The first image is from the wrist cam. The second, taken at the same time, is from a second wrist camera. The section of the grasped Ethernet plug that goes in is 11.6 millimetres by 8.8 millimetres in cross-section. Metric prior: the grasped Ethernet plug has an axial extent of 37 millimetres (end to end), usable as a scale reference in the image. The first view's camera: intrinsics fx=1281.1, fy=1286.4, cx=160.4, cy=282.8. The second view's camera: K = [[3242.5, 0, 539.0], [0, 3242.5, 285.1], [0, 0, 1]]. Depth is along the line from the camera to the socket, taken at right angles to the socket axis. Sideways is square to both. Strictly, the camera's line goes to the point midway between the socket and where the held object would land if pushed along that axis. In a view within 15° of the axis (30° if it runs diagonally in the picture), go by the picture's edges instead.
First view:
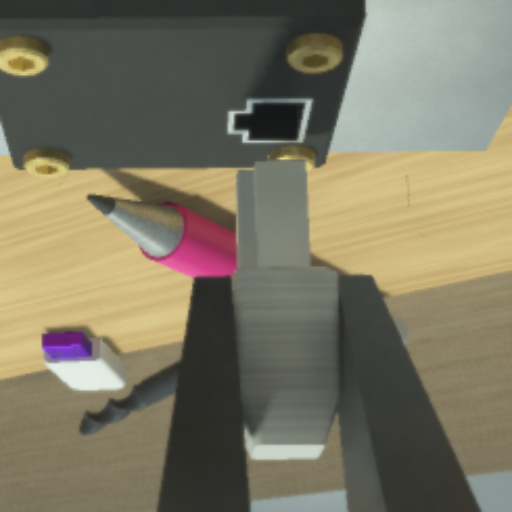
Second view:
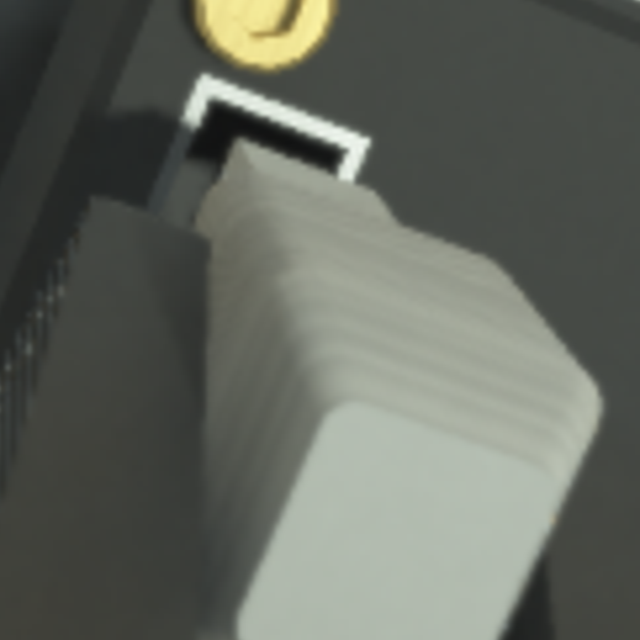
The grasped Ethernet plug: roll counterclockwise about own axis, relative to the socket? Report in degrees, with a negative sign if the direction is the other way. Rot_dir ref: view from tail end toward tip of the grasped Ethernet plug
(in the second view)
0.0
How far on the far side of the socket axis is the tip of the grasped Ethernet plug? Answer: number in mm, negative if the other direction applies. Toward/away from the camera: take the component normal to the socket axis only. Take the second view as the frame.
0
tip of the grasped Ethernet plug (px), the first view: (277, 176)
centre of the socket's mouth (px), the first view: (275, 121)
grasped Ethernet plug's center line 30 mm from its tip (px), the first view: (285, 397)
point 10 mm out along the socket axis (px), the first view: (278, 190)
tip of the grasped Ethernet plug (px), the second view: (254, 282)
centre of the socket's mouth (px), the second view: (230, 239)
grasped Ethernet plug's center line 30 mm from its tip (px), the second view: (363, 495)
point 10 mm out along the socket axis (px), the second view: (258, 294)
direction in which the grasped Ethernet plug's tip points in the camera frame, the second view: [-0.21, -0.25, 0.94]
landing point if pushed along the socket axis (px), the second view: (232, 239)
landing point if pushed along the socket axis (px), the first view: (275, 121)
